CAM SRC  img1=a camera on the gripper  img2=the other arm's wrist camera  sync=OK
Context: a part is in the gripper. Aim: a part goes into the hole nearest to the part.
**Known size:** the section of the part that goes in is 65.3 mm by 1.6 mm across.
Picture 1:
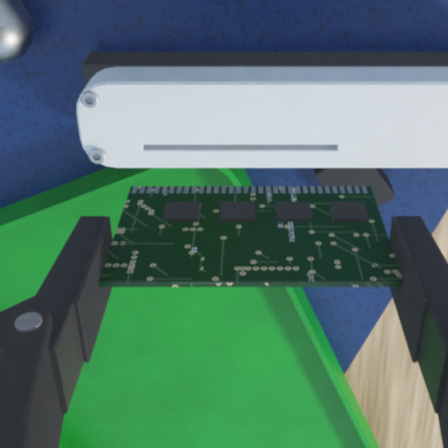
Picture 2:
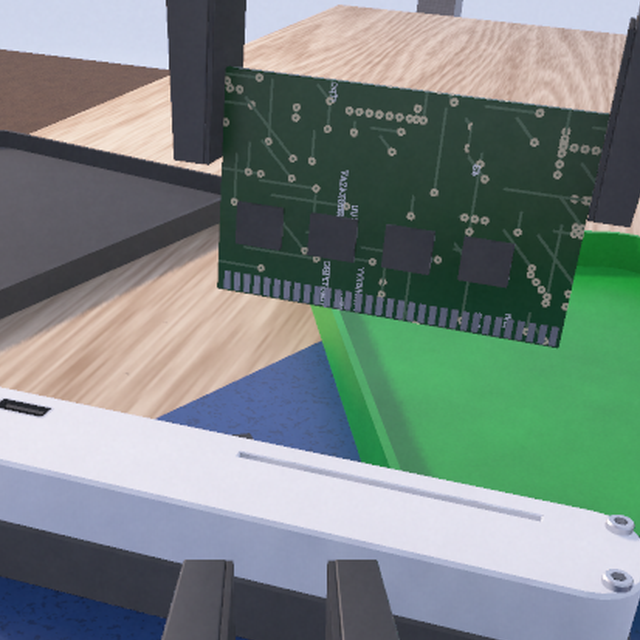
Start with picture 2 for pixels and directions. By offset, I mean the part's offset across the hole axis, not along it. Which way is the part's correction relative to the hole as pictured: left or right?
Right
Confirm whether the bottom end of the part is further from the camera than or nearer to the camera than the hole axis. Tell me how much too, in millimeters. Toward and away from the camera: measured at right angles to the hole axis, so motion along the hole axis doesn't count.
nearer, 7 mm
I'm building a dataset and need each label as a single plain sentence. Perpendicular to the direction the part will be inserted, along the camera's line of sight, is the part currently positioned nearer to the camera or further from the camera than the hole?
It is positioned nearer to the camera.
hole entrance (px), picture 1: [240, 147]
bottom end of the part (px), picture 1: [250, 188]
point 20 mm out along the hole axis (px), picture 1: [239, 176]
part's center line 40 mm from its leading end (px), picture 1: [250, 282]
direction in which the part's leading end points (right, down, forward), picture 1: [0.00, -0.47, 0.88]
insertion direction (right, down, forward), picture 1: [0.00, -0.47, 0.88]
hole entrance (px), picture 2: [385, 484]
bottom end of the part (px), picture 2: [382, 316]
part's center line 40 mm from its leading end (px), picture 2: [409, 94]
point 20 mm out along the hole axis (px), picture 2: [396, 401]
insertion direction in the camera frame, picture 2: [-0.07, 0.86, 0.50]
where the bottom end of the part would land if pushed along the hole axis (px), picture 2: [359, 500]
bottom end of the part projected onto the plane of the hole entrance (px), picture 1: [250, 125]
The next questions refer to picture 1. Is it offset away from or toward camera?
Toward
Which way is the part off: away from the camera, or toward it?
toward
